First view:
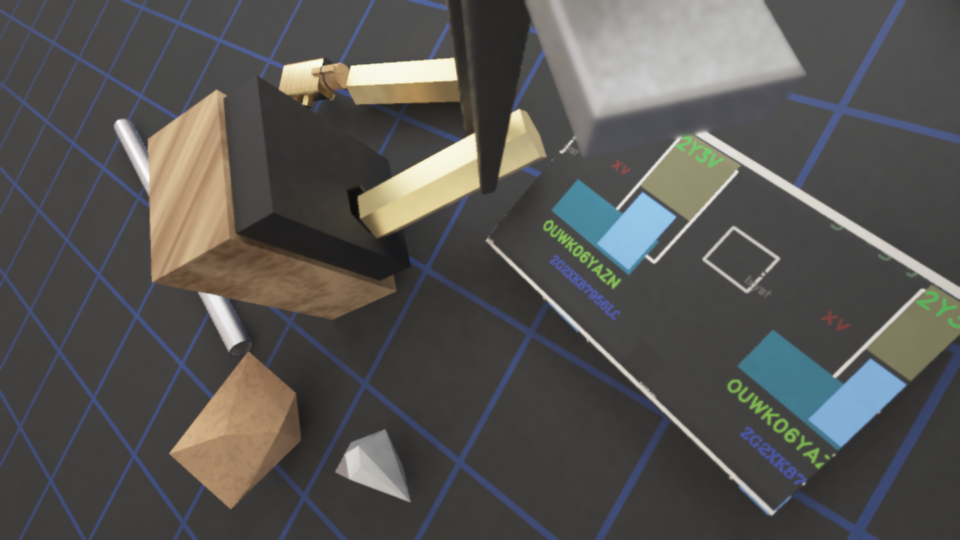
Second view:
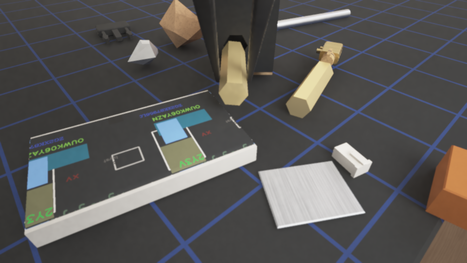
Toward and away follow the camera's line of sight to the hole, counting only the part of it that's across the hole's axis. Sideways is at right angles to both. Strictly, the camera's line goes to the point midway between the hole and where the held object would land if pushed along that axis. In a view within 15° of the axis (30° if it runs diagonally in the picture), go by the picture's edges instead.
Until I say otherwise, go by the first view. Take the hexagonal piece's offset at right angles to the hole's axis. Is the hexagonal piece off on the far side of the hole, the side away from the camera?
Yes
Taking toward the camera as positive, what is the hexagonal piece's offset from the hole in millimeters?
-2.2 mm
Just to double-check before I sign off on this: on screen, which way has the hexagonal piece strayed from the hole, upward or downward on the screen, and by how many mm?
Downward, 3.3 mm
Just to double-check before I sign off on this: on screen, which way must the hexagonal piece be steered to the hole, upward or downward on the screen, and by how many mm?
Upward, 3.3 mm
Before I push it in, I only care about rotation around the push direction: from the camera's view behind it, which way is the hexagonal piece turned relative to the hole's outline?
Clockwise
